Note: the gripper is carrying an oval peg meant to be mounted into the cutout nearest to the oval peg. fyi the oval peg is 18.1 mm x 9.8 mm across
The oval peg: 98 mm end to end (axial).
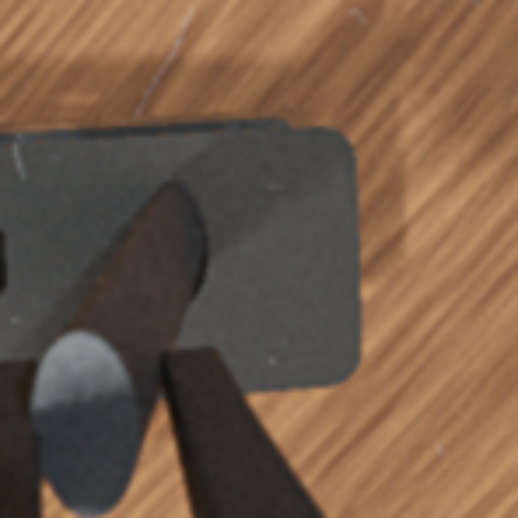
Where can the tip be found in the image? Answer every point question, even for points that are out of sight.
(174, 234)

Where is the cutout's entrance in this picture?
(173, 250)

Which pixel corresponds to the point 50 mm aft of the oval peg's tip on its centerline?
(142, 305)

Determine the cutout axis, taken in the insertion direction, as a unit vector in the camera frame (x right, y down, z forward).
[-0.01, -0.01, 1.00]

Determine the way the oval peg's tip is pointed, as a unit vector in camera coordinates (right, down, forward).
[0.18, -0.07, 0.98]

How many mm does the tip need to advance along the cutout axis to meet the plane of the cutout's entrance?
Can't tell exactly from nearly end-on: roughly 0 to 15 mm. A look from the side would help.

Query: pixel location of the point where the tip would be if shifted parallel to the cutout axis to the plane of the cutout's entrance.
(170, 229)

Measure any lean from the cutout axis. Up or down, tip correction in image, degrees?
Down 3°

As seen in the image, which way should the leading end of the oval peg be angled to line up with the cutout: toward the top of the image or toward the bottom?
bottom

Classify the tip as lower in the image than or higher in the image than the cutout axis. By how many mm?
Higher, 3.7 mm

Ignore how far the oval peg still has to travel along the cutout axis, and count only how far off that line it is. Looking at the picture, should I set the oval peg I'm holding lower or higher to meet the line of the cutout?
lower

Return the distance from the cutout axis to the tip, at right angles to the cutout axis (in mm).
3.8 mm
